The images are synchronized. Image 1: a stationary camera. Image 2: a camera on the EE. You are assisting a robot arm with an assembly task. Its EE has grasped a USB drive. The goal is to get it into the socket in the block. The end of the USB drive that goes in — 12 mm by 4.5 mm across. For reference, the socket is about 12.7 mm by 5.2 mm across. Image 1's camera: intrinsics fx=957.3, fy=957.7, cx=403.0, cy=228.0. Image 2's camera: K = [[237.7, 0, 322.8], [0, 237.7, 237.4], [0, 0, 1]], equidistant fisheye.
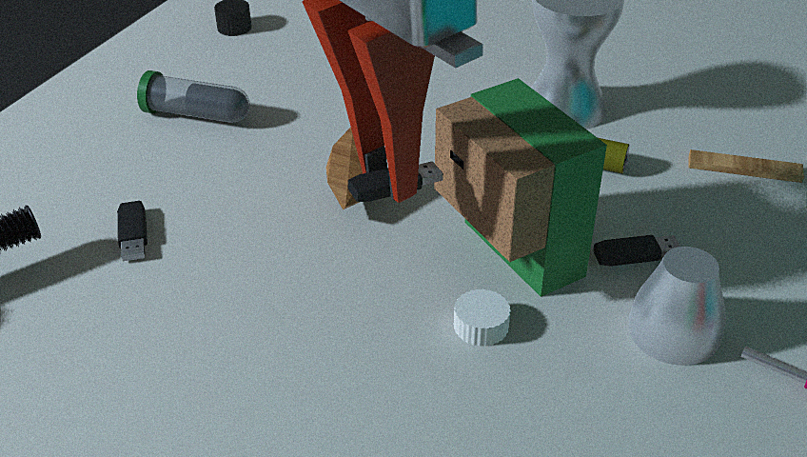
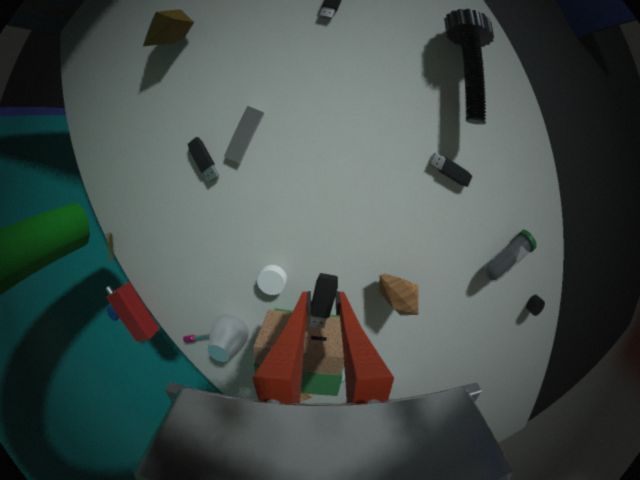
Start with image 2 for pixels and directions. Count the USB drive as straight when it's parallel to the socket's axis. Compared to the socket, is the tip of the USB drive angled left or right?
Left.

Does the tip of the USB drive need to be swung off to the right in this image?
Yes.

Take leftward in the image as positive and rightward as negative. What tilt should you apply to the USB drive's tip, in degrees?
-6°

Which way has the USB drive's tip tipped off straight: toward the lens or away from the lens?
Away from the lens, by 3°.

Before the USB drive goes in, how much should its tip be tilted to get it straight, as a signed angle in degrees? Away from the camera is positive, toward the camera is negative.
-3°

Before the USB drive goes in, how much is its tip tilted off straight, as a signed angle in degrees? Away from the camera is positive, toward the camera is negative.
+3°

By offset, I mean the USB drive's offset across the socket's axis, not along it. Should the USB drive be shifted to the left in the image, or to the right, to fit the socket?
It should be shifted to the right.

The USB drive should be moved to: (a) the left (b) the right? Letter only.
b

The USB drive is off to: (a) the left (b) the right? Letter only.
a
